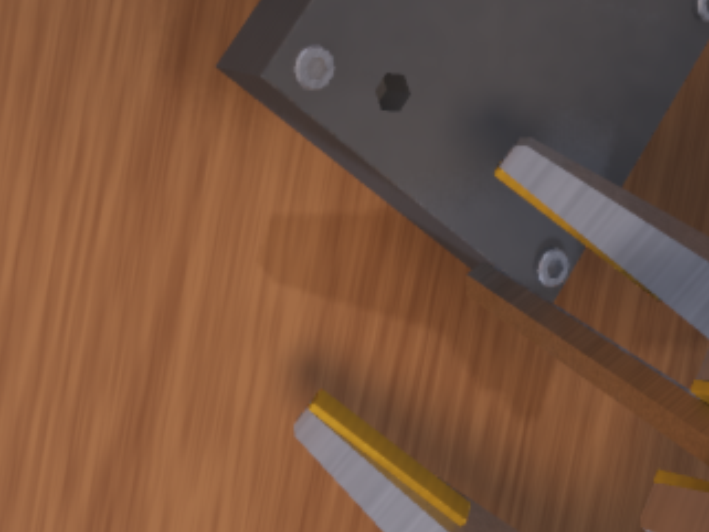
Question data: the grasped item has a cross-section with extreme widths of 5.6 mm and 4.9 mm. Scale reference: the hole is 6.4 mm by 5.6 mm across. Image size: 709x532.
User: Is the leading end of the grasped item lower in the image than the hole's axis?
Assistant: Yes

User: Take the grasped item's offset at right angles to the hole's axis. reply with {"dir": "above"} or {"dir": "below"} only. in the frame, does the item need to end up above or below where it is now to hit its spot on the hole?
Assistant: {"dir": "above"}

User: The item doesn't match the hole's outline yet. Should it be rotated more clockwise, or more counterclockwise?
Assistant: It should be rotated more counterclockwise.

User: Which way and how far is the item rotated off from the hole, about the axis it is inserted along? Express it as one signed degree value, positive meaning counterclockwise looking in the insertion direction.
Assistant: -19°

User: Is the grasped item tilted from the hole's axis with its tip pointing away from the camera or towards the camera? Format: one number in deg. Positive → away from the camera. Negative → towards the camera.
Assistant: 7
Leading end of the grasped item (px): (481, 281)
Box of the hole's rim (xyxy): [375, 73, 410, 111]
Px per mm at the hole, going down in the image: 6.7
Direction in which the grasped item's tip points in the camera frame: [-0.41, -0.24, 0.88]
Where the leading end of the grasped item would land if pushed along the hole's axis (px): (358, 234)
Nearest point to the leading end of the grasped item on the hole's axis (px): (521, 118)
